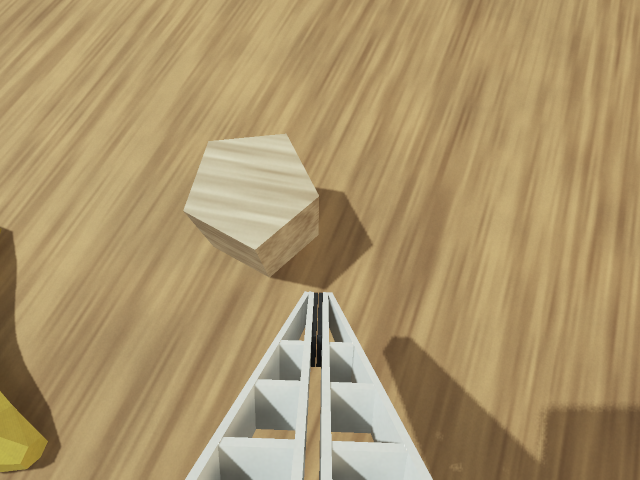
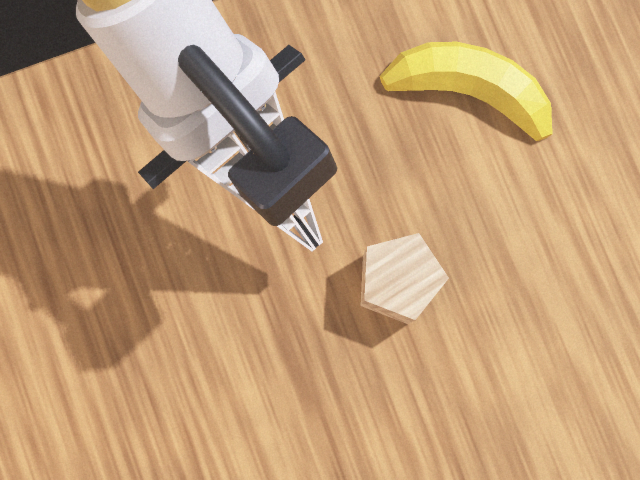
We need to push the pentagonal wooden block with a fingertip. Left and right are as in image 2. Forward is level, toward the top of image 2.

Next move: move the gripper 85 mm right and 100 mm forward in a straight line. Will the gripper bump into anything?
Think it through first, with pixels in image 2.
Path of the gripper's tip: (313, 242) to (447, 87)
Height above the table: 57 mm to 57 mm
Nothing is in the way.
Answer: No
